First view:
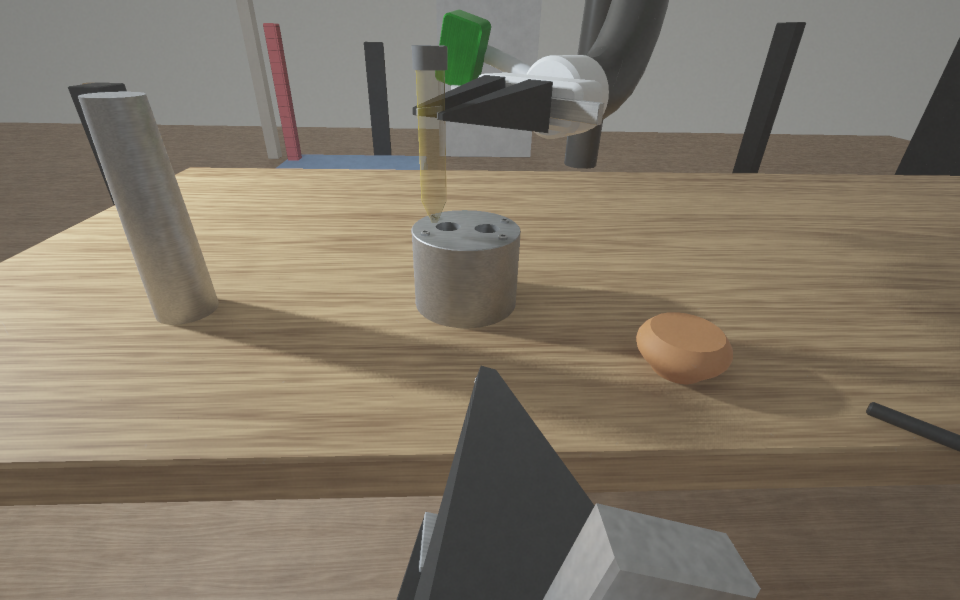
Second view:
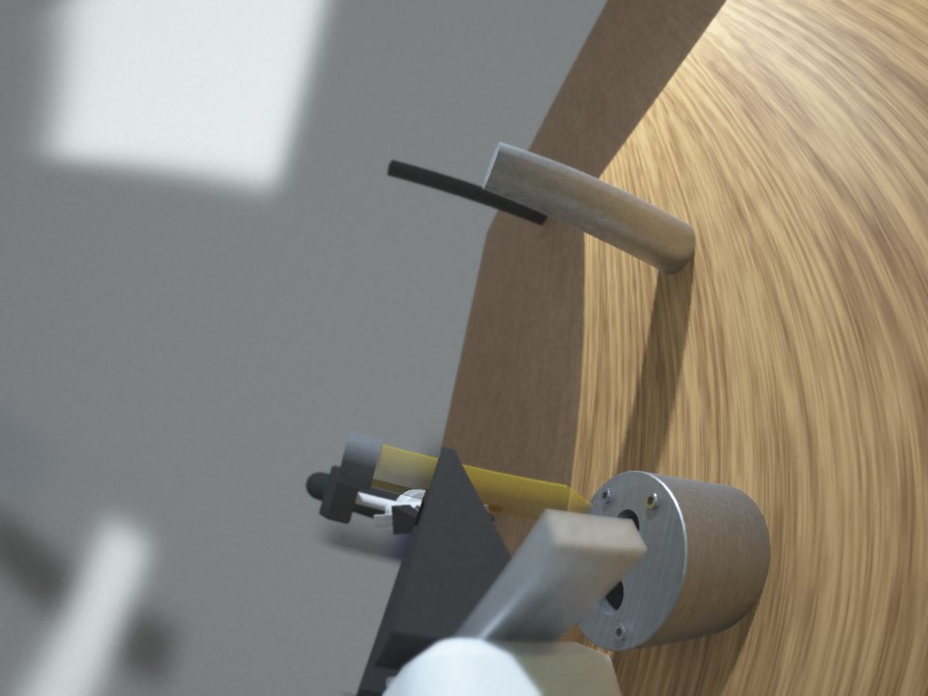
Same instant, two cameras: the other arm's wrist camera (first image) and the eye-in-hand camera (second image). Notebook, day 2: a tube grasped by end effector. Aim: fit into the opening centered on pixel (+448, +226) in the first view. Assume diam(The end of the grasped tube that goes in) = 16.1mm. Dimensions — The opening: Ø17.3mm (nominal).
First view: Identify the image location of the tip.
(434, 222)

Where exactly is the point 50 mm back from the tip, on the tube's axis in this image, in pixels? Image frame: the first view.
(432, 143)

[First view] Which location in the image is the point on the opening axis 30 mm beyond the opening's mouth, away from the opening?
(447, 183)

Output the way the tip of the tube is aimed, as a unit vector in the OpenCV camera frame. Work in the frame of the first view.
[-0.02, 0.86, 0.50]

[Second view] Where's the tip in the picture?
(590, 508)

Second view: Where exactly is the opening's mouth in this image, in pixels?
(625, 530)

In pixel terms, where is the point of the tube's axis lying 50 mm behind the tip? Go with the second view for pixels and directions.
(479, 490)

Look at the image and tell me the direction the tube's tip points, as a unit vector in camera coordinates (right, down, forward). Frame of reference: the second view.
[0.95, 0.28, 0.15]

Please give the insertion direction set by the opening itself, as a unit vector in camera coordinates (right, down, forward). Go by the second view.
[0.95, 0.28, 0.15]

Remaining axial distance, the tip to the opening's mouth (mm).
8.7 mm

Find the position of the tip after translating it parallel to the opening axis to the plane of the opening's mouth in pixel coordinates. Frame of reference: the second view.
(606, 510)

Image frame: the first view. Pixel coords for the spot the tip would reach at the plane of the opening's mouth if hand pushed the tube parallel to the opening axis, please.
(435, 234)

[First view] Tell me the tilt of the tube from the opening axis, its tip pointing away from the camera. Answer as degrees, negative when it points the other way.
0

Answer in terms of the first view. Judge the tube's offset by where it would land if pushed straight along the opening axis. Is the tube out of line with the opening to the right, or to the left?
left

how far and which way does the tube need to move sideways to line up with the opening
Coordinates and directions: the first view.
9.0 mm right

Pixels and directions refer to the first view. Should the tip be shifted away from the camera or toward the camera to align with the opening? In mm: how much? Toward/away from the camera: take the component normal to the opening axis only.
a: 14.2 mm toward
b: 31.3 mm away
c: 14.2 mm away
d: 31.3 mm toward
c

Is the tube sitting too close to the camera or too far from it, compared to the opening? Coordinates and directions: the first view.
Too close

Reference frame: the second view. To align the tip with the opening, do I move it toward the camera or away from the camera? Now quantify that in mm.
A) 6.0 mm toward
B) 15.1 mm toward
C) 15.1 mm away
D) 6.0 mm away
B

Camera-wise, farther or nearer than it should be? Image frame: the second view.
Farther
